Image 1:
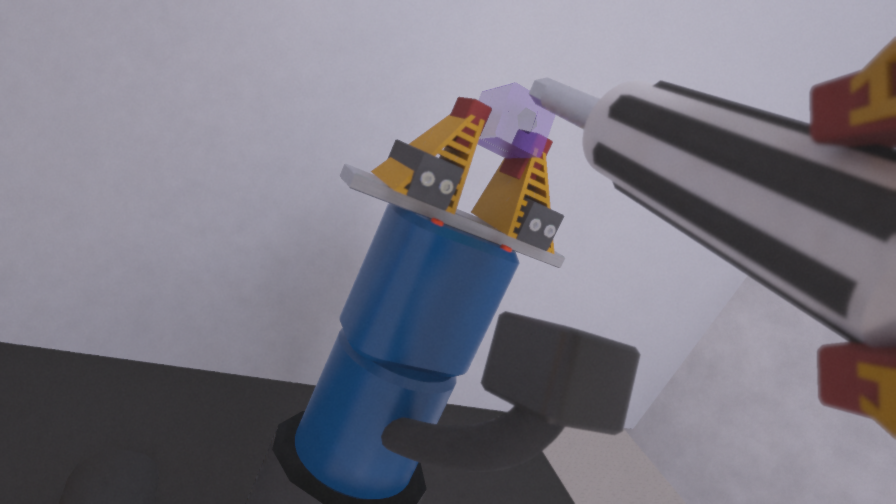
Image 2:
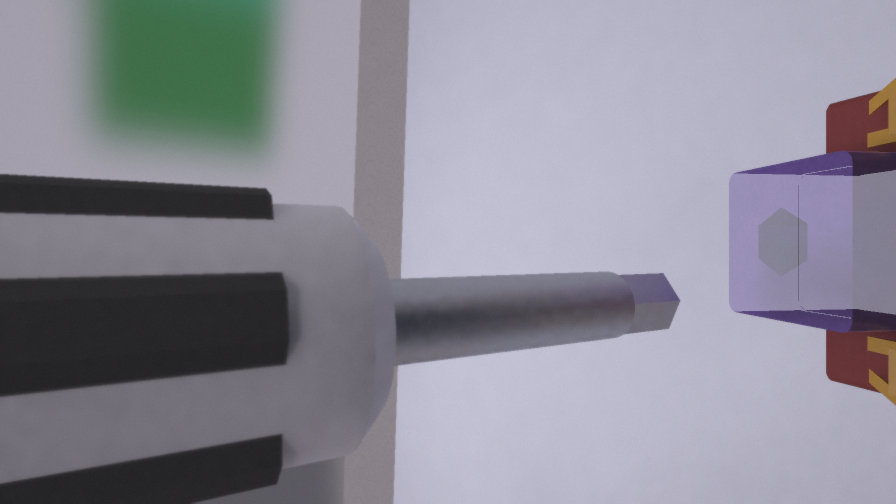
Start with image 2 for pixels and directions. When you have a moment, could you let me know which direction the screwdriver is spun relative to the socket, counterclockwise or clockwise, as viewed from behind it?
Clockwise

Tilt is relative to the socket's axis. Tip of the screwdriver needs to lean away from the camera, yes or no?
No

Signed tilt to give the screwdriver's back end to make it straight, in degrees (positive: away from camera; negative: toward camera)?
+21°

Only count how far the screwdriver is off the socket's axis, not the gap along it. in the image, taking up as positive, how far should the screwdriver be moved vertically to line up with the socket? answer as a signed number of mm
+8.6 mm

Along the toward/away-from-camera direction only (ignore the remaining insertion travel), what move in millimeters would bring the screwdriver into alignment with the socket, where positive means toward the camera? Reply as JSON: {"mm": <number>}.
{"mm": 6.3}
